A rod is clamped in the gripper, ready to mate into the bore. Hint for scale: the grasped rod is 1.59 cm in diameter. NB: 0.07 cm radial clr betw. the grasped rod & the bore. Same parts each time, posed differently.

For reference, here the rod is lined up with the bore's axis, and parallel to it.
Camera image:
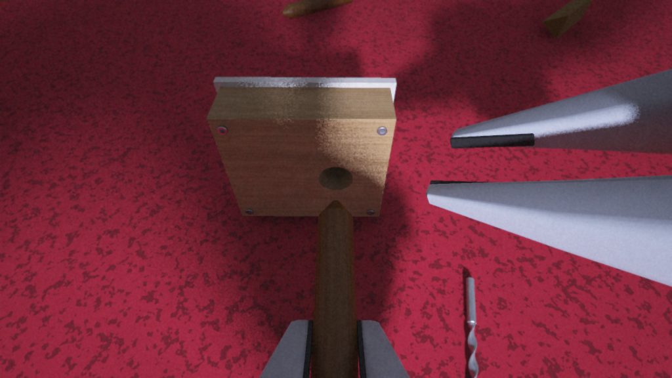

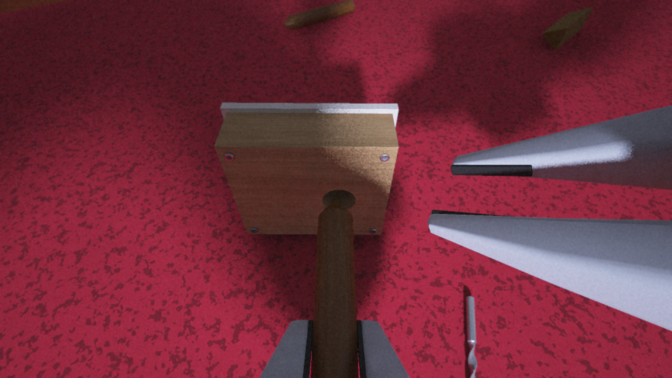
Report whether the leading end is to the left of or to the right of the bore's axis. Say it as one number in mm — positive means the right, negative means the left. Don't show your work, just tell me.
-1.7

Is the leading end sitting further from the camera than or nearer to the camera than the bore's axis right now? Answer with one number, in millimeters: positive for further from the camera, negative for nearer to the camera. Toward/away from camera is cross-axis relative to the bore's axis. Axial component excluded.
-10.3

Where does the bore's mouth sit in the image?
(339, 200)

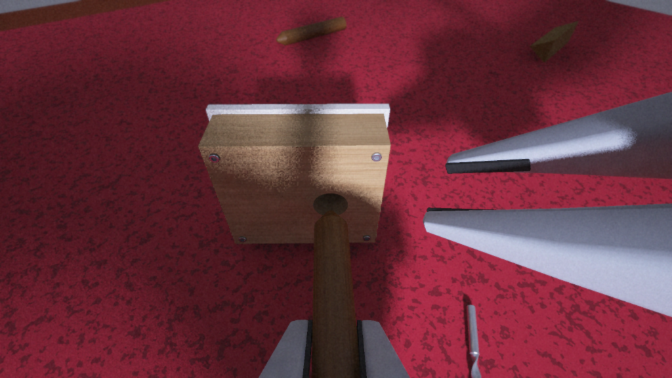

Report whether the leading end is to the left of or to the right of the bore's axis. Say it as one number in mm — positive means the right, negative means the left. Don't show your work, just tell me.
0.0

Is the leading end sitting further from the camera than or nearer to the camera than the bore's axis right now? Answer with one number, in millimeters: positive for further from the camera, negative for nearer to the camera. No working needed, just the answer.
1.8

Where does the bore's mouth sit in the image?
(330, 205)

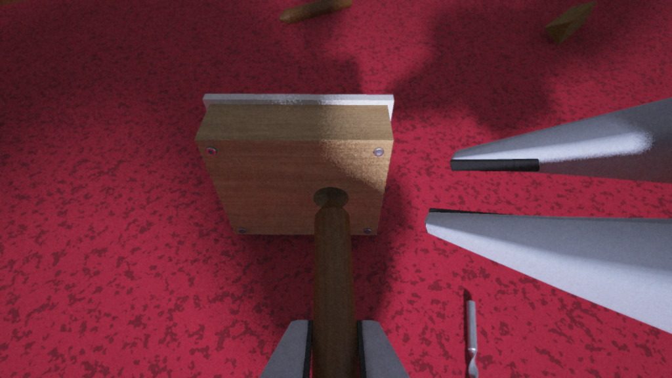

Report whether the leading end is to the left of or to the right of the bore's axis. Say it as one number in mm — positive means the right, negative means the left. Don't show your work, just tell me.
0.3

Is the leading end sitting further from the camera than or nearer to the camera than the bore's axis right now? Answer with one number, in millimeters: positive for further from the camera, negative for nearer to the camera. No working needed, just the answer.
-2.7

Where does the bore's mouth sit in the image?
(331, 198)

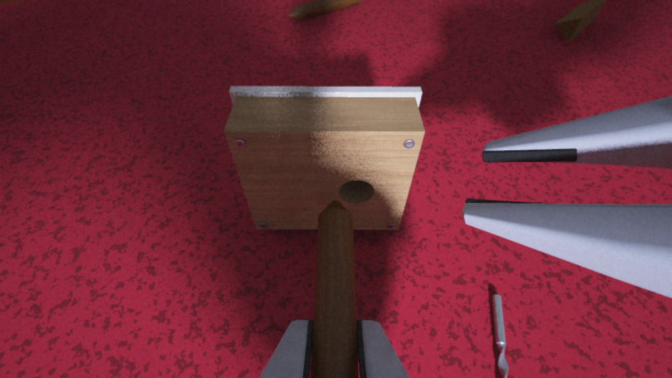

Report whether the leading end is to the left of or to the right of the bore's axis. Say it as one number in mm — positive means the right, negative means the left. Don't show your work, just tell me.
-10.1

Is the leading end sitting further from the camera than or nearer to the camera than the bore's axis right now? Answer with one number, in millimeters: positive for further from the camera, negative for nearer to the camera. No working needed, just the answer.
1.1

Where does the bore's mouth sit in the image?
(356, 192)

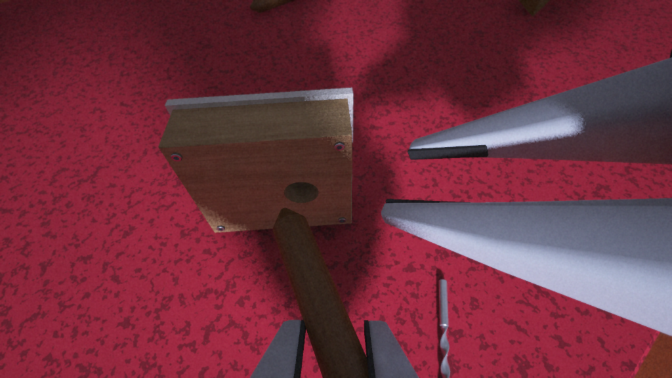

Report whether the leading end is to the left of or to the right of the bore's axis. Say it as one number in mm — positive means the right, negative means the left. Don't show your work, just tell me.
-8.1

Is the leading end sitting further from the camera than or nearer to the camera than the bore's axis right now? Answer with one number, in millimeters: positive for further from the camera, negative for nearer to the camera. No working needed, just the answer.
-2.5

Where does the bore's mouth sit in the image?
(301, 192)
